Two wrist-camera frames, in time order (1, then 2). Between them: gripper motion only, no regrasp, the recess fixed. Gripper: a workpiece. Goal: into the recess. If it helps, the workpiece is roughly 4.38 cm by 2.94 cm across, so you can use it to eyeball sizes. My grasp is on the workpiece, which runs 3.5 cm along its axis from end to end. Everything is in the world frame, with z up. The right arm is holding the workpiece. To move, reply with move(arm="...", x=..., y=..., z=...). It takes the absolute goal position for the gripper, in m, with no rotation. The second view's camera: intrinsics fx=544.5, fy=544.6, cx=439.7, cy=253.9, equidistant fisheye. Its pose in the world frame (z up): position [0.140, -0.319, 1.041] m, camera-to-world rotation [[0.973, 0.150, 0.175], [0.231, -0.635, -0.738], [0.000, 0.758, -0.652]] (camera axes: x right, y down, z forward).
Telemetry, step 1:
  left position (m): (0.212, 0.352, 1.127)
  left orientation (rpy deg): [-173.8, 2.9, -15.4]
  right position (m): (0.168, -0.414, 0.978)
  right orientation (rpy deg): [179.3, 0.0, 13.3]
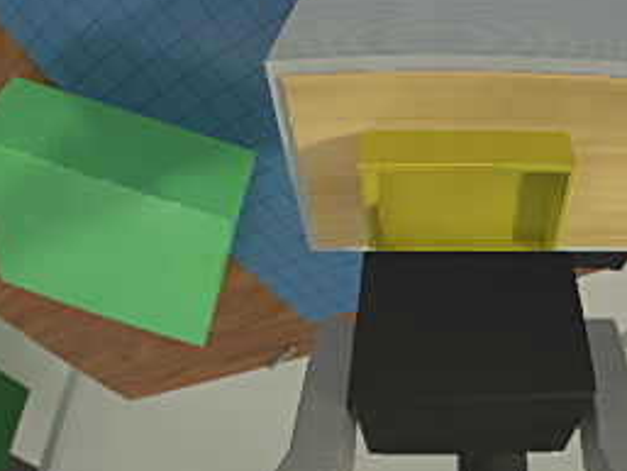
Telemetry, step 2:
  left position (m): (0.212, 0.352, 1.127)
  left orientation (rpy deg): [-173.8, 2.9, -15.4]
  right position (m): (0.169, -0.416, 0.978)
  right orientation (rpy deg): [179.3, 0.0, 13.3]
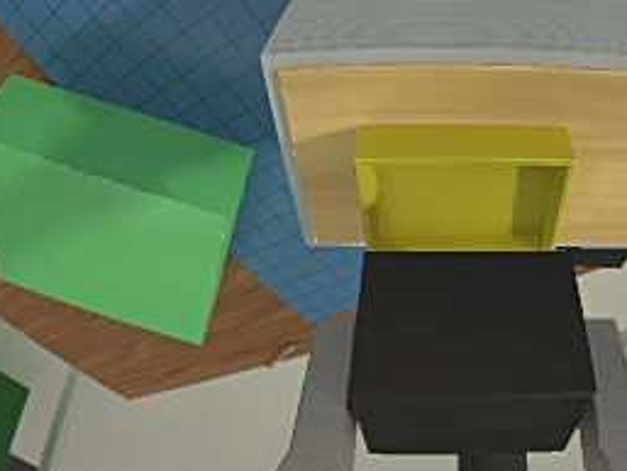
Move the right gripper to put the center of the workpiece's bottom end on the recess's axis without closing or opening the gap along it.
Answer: move(arm="right", x=0.169, y=-0.415, z=0.978)

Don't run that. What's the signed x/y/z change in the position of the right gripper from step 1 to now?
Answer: (0.001, -0.002, 0.000)

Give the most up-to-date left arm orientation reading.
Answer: [-173.8, 2.9, -15.4]
